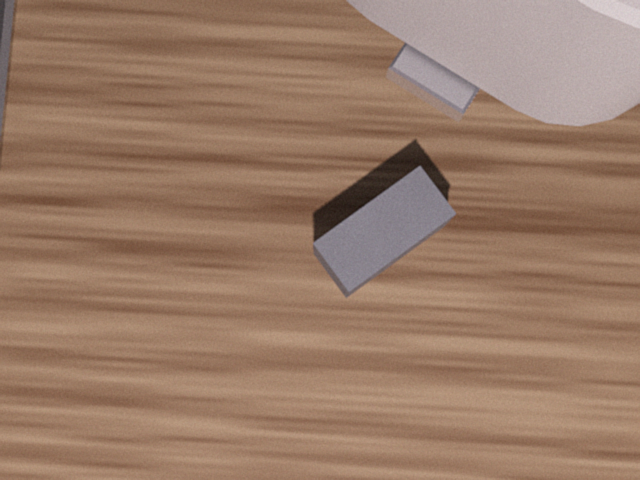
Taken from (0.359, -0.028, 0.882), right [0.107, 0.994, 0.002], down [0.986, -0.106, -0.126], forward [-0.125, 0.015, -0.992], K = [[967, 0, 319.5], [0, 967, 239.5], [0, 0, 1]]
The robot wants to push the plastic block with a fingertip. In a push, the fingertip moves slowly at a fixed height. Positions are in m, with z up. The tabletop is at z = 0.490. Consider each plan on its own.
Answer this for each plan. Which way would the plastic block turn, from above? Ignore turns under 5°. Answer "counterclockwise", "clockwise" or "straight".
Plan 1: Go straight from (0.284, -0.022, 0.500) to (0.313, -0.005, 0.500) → counterclockwise
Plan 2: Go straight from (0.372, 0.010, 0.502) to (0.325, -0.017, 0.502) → clockwise
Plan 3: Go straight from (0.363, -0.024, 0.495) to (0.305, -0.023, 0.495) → clockwise
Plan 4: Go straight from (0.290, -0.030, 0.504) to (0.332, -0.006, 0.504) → counterclockwise
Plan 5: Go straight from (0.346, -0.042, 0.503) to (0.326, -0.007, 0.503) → counterclockwise
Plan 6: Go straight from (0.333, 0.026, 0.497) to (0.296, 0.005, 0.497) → counterclockwise
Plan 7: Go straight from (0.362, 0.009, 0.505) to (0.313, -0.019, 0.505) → clockwise
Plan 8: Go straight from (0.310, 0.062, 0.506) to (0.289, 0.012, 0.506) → counterclockwise
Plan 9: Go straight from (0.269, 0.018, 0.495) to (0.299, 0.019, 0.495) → clockwise
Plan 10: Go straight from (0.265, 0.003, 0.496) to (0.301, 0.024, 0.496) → clockwise
